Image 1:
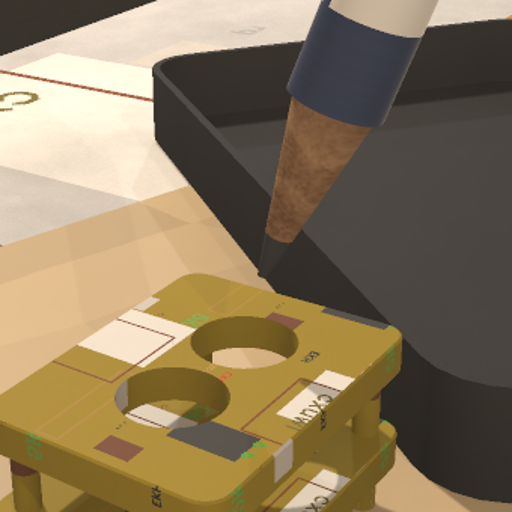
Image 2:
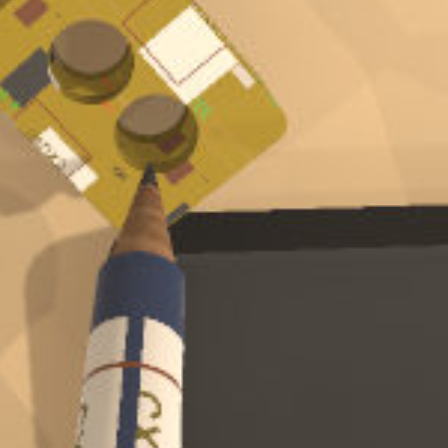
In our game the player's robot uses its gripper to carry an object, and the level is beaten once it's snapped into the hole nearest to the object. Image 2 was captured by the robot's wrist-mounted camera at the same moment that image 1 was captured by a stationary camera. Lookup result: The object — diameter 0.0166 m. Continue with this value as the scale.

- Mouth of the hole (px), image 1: (244,341)
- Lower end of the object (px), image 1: (262,275)
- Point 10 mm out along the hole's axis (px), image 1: (244,291)
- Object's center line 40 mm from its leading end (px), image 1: (351,65)
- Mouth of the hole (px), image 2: (156,134)
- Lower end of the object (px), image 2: (150,166)
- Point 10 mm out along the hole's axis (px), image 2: (159,149)
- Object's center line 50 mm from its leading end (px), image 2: (135,354)
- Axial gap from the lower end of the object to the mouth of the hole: 1.38 cm
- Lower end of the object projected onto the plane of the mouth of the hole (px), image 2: (146,145)
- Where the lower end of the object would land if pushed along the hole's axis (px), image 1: (261,345)
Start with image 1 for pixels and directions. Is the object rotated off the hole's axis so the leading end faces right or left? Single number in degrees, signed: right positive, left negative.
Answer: -20.2
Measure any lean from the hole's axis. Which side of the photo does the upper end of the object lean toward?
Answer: The right.
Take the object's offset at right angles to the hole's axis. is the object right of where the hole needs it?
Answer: yes
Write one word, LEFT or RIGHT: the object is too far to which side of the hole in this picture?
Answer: RIGHT
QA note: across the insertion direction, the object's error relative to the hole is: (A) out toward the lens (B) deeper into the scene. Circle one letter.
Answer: A
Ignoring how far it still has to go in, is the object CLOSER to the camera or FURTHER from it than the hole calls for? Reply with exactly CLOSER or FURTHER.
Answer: CLOSER
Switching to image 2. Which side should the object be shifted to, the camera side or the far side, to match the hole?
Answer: The camera side, 2.0 mm.
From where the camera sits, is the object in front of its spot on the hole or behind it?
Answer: behind
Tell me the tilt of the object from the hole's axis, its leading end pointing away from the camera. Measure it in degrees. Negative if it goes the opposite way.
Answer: -17.8
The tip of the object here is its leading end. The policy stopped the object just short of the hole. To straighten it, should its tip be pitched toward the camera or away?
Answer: Its tip should be pitched away from the camera.
